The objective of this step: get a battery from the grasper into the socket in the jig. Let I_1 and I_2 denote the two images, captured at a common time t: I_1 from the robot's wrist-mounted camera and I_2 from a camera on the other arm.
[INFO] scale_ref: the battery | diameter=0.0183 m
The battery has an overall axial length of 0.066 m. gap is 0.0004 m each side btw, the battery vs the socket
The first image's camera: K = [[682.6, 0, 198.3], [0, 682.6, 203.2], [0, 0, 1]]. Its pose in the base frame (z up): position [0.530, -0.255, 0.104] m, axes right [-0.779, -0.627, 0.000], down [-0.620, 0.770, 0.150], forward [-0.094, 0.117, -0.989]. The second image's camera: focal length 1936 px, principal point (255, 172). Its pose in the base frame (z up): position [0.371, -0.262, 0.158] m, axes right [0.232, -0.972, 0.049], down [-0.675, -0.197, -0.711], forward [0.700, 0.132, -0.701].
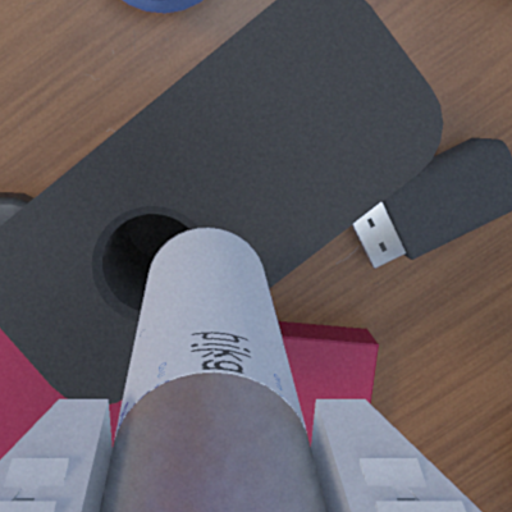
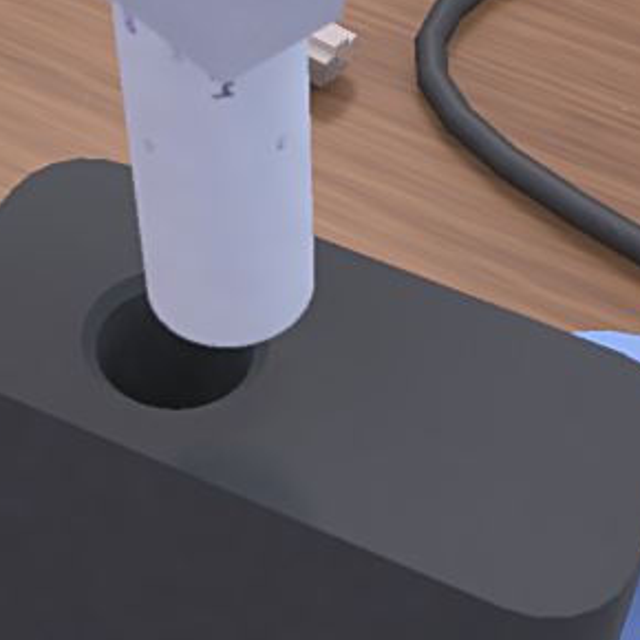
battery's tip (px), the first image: (206, 283)
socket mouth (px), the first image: (152, 266)
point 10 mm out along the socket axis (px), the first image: (148, 280)
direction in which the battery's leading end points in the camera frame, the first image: [0.00, -0.25, 0.97]
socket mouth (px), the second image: (175, 338)
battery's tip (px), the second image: (230, 282)
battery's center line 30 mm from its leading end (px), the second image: (215, 87)
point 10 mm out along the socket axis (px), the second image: (177, 281)
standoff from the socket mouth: 19.0 mm
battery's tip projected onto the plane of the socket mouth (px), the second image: (224, 392)
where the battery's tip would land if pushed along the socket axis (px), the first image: (205, 256)

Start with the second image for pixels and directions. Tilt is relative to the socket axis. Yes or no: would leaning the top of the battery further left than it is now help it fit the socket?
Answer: no

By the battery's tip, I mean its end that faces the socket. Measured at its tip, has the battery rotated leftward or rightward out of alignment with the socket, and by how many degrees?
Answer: Rightward, 5.0°

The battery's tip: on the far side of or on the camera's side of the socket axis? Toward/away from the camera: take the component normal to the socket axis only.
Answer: camera's side

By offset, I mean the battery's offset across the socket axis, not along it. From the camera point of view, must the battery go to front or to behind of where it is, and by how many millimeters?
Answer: To behind, 7.9 mm

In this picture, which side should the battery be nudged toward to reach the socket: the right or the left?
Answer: It should be nudged toward the left.

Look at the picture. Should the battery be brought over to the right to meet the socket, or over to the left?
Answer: left

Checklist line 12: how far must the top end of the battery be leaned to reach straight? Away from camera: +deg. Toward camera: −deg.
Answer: 2.4°

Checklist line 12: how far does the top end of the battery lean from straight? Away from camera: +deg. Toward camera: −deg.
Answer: -2.4°

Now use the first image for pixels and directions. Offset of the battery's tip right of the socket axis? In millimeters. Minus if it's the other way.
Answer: 9.8

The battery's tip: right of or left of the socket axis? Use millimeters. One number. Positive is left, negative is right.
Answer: -9.8
